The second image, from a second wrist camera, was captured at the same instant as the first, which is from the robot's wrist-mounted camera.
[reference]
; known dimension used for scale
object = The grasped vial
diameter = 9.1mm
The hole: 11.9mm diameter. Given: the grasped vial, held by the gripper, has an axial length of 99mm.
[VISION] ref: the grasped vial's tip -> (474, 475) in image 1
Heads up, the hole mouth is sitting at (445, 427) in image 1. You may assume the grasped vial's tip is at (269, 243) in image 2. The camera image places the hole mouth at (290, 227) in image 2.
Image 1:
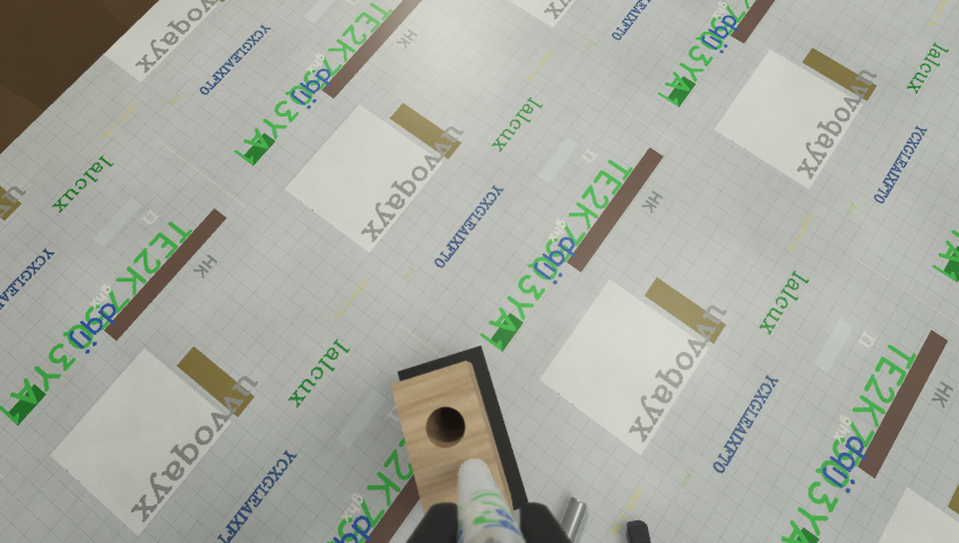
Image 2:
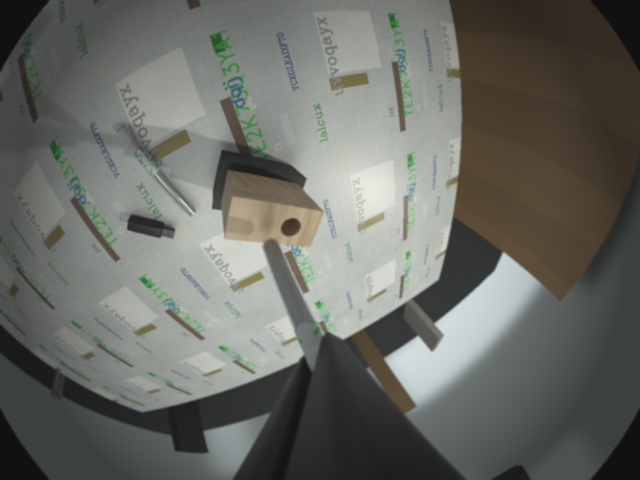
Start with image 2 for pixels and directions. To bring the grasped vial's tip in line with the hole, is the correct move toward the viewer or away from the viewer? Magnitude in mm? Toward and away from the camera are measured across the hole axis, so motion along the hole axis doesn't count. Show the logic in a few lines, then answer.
Tip at (269, 243), hole at (290, 227)
Gap along the axis ≈ 10.5 mm
Pushed straight in, it lands at (265, 232)
Its miss has a component of 6.9 px toward the viewer
Scale that way ≈ 1.51 px/mm
Offset = 6.9 / 1.51 = 4.6 mm
=> away, 4.6 mm
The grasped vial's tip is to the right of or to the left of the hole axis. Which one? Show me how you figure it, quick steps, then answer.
Tip at (269, 243), hole at (290, 227)
Gap along the axis ≈ 10.5 mm
Pushed straight in, it lands at (265, 232)
Its miss has a component of 25.3 px to the left
Scale that way ≈ 1.83 px/mm
Offset = 25.3 / 1.83 = 13.8 mm
=> left
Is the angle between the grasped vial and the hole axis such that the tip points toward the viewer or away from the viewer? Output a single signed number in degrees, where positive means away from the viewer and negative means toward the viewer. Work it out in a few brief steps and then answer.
Tip at (269, 243)
50 mm back along its center line: (306, 329)
If it were straight, that would be at (305, 323)
The difference has a component of 6.4 px away from the viewer
At about 1.45 px/mm, that's 6.4 / 1.45 = 4.4 mm
Its rear end leans asin(4.4 / 50) = 5° that way, so its tip points toward the viewer
=> -5
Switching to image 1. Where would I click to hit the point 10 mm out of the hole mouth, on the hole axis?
(442, 431)
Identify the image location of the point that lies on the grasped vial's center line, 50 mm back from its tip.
(484, 520)
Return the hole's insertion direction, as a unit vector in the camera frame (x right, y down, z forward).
[0.00, 0.21, 0.98]
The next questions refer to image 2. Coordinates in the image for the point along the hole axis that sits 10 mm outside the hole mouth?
(296, 236)
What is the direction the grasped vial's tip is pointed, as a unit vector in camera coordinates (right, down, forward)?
[-0.41, -0.61, 0.68]
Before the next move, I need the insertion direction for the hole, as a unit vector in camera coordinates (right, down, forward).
[-0.40, -0.54, 0.74]
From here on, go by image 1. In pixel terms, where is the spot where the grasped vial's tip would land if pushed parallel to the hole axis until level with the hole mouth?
(475, 468)
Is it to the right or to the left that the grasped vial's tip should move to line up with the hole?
left
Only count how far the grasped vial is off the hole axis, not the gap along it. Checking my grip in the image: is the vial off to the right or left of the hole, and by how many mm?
Right, 9.0 mm
